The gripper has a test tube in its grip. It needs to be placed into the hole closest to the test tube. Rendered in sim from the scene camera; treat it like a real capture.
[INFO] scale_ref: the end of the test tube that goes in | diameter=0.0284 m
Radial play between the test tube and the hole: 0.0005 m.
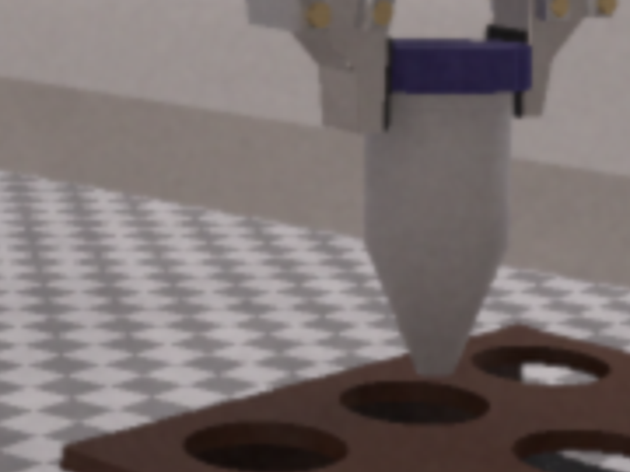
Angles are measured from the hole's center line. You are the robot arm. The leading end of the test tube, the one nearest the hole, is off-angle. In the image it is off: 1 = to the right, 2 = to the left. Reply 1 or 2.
1
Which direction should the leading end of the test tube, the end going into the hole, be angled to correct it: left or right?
left
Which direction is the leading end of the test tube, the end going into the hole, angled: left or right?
right
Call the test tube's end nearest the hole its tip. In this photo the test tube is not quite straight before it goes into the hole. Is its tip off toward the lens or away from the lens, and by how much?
Toward the lens, 3°
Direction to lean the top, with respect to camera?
Toward the camera.
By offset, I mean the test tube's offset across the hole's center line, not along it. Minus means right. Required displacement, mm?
3.5 mm
